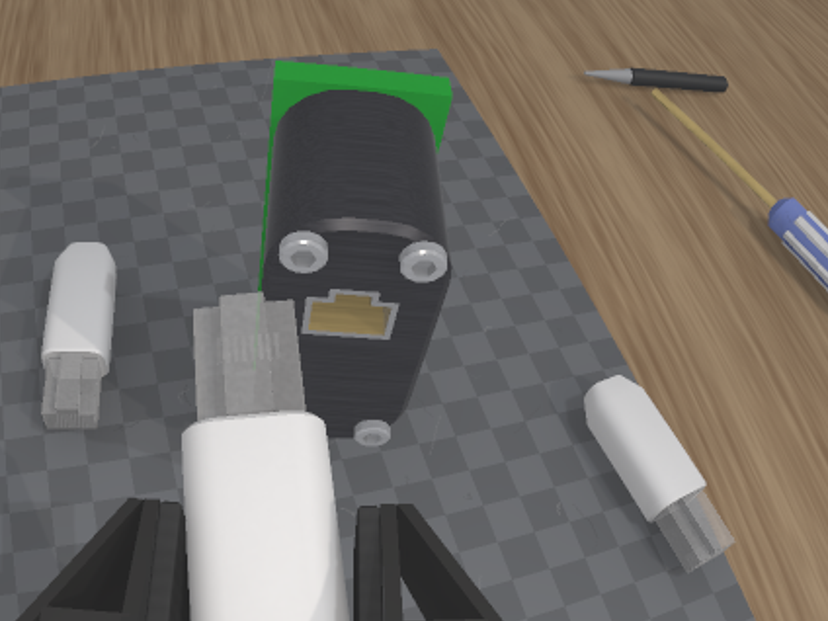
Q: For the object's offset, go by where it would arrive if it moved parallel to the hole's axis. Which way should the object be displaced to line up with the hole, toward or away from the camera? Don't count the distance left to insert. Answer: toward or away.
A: away
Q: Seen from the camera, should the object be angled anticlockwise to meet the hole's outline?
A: No
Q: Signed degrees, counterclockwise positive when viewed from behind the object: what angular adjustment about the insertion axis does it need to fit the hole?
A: -6
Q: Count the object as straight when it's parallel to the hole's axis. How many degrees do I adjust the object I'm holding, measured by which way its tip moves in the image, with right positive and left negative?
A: 7°
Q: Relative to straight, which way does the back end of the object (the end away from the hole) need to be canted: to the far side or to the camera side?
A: Camera side
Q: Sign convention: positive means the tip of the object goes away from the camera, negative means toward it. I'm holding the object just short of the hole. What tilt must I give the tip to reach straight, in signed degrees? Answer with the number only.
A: 7
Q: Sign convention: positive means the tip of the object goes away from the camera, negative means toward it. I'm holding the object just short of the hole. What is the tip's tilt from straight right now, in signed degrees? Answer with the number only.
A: -7
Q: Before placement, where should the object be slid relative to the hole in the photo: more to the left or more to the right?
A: It should be slid more to the right.
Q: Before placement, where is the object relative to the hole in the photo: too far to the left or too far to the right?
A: It's too far to the left.
